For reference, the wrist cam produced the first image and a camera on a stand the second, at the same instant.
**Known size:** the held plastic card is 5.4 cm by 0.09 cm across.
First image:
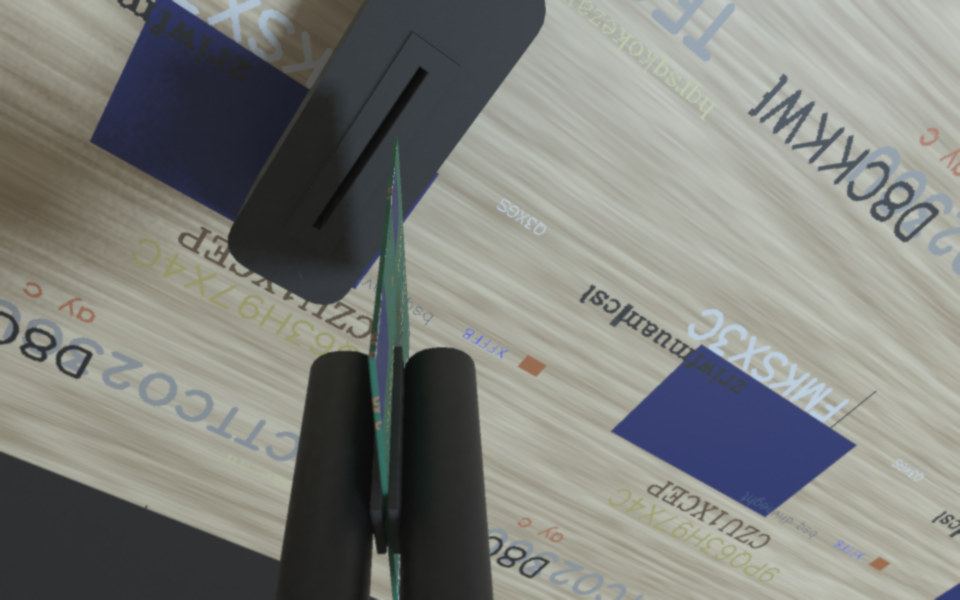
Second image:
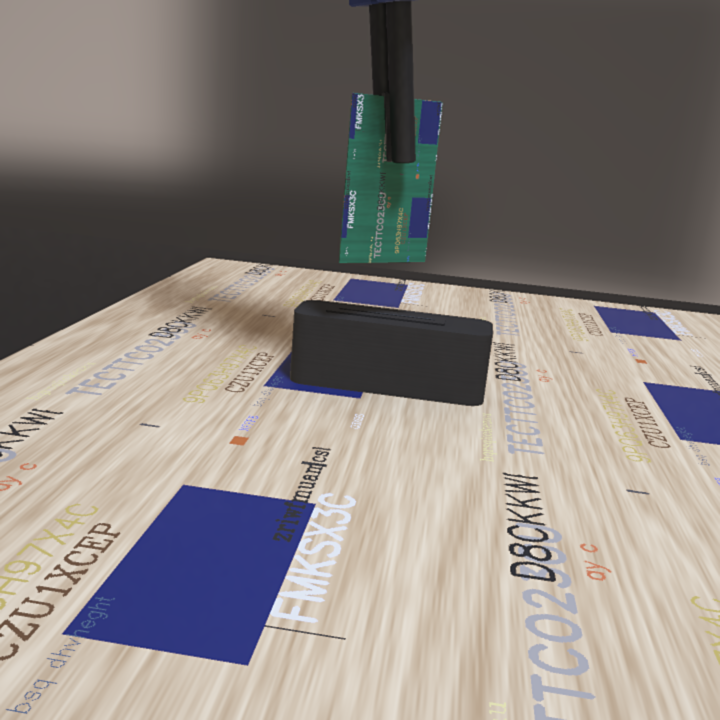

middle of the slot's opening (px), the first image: (367, 153)
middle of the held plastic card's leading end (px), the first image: (402, 242)
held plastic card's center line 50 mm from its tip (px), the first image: (394, 361)
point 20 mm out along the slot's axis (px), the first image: (361, 181)
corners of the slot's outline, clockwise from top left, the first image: (419, 66), (427, 72), (320, 231), (312, 226)
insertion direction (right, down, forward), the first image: [-0.05, -0.53, 0.85]
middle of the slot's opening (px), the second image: (386, 314)
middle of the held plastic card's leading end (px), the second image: (383, 262)
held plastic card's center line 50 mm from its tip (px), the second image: (391, 168)
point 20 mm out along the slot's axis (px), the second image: (389, 279)
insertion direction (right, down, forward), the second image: [-0.08, 0.95, 0.30]
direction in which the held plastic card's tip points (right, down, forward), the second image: [-0.08, 0.95, 0.30]
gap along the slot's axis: 3.22 cm
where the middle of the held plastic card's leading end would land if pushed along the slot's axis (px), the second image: (377, 319)
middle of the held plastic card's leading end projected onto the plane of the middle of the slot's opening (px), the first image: (405, 190)

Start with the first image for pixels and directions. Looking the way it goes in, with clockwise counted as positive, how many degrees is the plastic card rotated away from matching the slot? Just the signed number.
-36.4

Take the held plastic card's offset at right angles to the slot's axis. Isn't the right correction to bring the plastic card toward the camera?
Yes

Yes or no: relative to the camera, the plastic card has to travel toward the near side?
Yes

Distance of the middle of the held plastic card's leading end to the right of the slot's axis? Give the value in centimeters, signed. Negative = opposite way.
1.19

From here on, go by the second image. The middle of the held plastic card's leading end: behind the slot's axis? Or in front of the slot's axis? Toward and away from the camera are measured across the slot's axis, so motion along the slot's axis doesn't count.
in front

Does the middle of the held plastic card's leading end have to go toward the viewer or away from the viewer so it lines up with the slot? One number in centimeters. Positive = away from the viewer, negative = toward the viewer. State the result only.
1.44
